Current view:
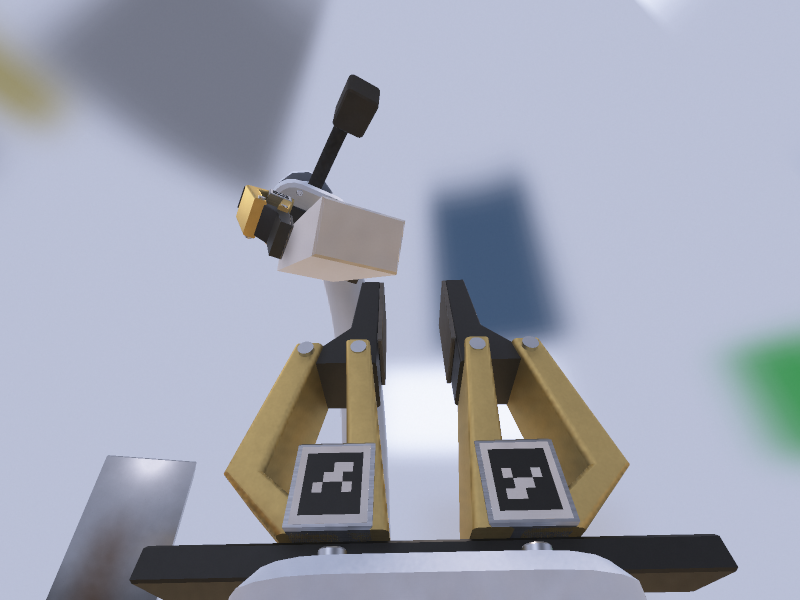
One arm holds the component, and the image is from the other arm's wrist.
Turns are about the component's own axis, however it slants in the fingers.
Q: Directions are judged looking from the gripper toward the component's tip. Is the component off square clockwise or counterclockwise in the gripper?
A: Clockwise
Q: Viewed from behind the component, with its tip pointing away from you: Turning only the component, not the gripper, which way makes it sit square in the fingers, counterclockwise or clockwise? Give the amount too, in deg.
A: 7 degrees counterclockwise
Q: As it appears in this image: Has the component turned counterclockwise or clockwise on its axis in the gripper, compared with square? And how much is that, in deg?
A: 7 degrees counterclockwise
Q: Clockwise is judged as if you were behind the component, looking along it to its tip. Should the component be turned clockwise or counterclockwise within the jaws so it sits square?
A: Counterclockwise
